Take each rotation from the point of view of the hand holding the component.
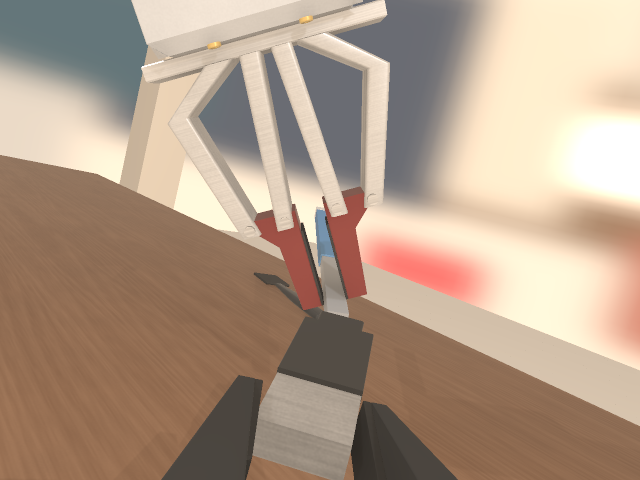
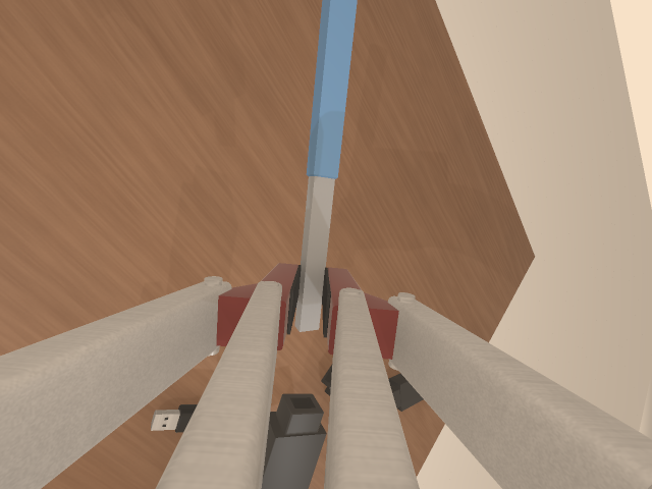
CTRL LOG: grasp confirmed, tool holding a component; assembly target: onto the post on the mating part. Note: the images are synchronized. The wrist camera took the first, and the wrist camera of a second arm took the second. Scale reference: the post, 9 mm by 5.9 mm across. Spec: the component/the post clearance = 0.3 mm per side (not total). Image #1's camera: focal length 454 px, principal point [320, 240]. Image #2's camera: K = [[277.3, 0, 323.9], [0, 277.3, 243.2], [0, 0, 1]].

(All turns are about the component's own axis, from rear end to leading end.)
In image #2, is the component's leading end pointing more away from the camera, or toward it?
Toward
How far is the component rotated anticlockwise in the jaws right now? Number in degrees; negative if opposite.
+5
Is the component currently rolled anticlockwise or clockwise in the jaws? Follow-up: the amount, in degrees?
Anticlockwise, 5°
